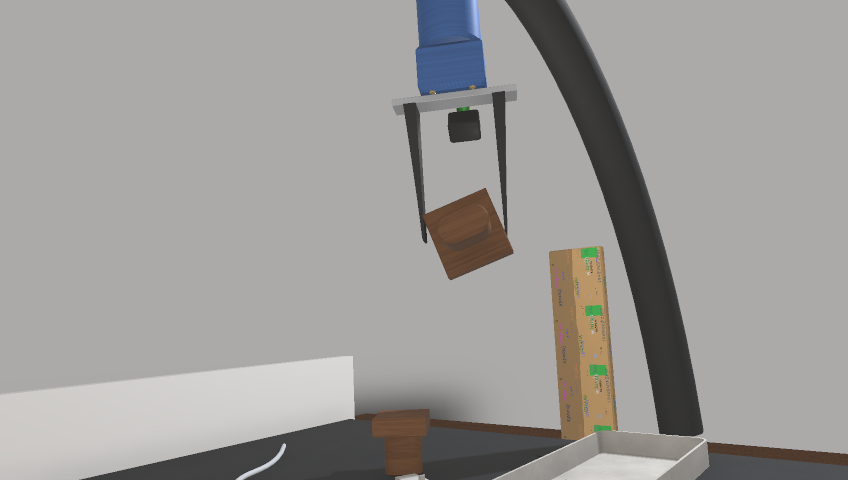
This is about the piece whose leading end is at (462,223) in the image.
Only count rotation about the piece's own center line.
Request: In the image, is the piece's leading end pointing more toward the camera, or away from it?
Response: toward

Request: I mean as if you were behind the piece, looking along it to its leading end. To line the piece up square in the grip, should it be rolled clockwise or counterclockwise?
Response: counterclockwise
